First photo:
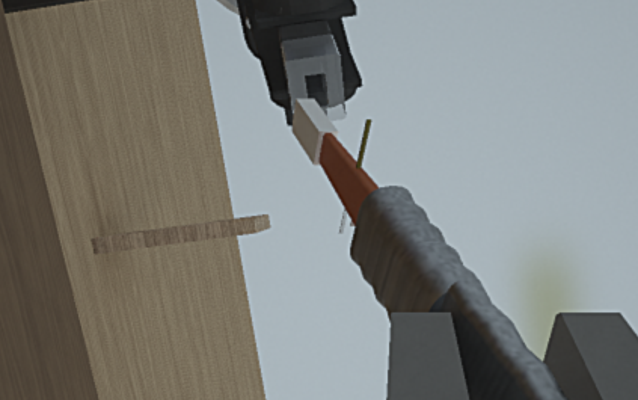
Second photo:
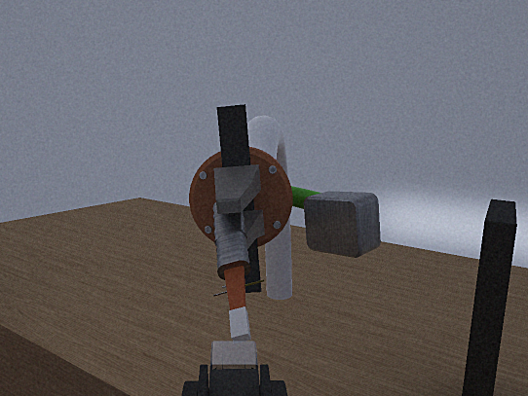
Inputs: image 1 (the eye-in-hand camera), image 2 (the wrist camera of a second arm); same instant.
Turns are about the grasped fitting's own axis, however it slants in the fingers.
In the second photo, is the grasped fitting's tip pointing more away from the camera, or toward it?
toward

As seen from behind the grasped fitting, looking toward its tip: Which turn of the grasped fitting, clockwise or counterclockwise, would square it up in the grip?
counterclockwise
